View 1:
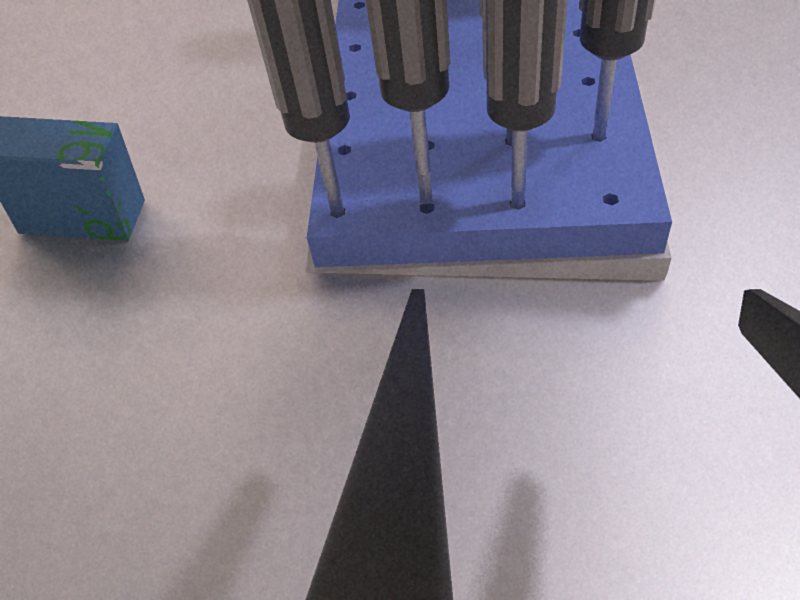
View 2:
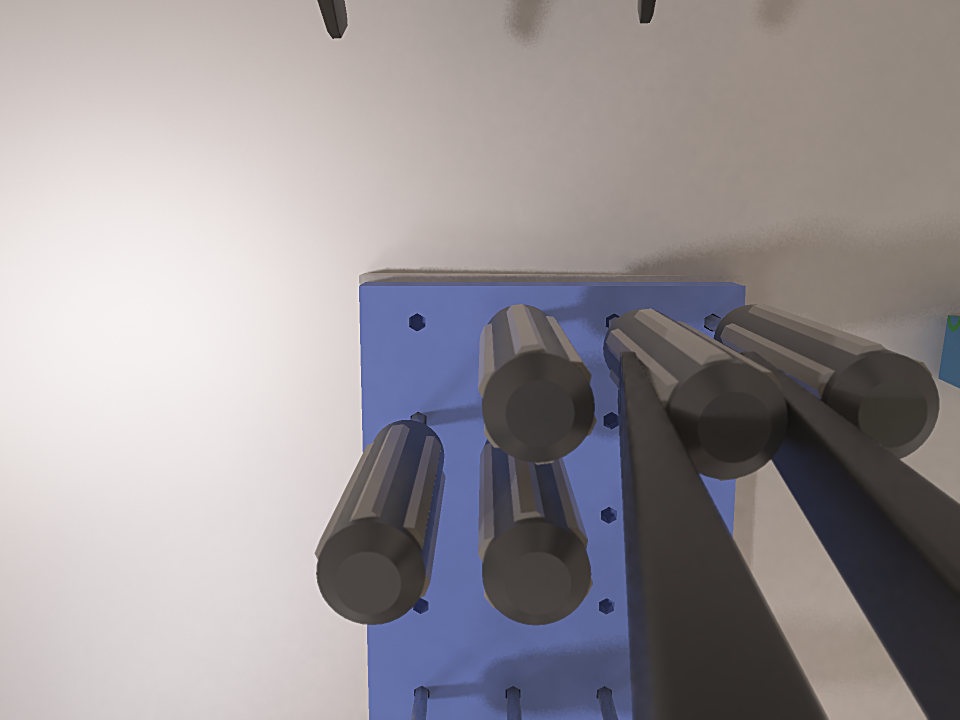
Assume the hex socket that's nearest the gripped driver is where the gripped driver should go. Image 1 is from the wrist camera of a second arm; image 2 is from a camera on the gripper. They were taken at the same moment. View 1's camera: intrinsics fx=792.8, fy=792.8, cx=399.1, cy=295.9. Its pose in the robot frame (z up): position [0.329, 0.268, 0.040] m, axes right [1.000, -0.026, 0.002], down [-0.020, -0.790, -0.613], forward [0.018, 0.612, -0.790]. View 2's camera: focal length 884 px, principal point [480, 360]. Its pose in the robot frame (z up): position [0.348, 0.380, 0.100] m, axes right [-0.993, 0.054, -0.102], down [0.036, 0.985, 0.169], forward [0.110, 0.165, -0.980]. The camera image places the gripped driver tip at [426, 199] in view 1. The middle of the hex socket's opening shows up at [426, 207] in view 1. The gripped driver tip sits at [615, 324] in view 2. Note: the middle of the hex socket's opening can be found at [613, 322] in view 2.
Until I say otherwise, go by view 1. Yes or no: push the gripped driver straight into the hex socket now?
Yes. It's lined up and straight, so guide it straight in.
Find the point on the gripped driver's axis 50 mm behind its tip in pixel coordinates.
[407, 21]
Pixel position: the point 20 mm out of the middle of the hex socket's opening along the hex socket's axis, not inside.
[420, 147]
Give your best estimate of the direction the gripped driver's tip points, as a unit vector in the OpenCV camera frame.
[0.10, 0.61, 0.78]
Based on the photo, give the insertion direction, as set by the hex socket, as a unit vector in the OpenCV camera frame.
[0.09, 0.61, 0.79]
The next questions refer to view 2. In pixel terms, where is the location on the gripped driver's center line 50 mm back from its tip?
[659, 362]
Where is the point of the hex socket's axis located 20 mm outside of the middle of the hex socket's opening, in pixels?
[627, 334]
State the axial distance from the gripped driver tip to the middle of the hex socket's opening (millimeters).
3 mm
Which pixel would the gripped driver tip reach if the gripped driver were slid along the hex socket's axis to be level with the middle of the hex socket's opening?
[613, 322]
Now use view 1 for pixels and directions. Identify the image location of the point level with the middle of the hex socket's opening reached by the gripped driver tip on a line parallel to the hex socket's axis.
[427, 207]
